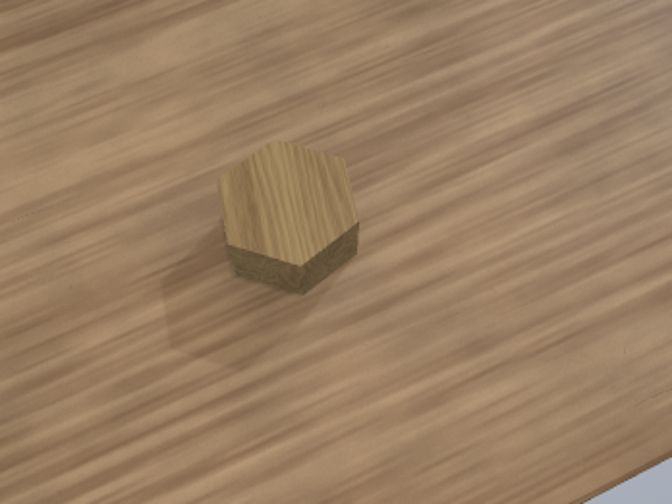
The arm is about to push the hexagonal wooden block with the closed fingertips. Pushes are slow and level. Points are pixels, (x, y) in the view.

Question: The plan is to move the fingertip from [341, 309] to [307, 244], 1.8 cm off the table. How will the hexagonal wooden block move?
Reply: It slides along with almost no turn.
